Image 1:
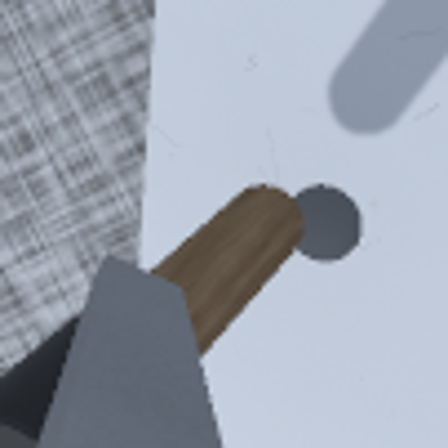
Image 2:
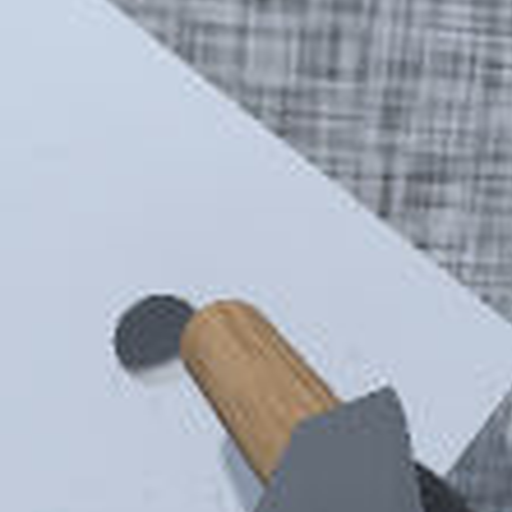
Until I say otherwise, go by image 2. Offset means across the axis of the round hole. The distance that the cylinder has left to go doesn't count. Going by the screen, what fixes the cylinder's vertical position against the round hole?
Bring it lower

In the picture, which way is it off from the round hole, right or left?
right
